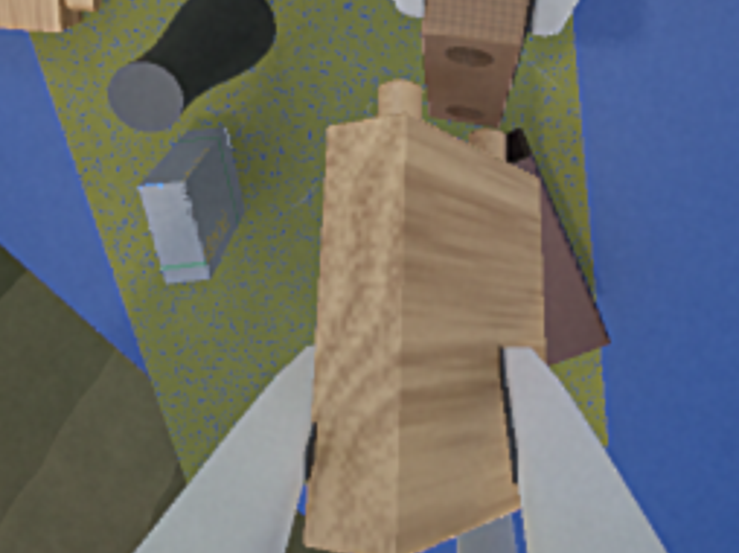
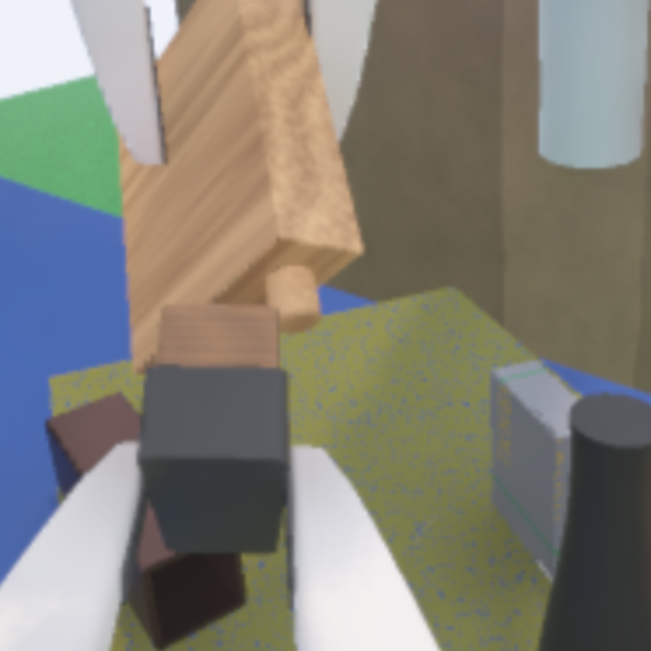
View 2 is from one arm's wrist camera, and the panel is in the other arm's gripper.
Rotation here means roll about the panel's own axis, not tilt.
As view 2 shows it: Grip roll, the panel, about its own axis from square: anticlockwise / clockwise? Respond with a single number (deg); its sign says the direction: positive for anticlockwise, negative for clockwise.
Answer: -30.1
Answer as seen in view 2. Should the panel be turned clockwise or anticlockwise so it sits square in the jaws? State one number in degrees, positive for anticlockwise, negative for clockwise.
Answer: 30.1
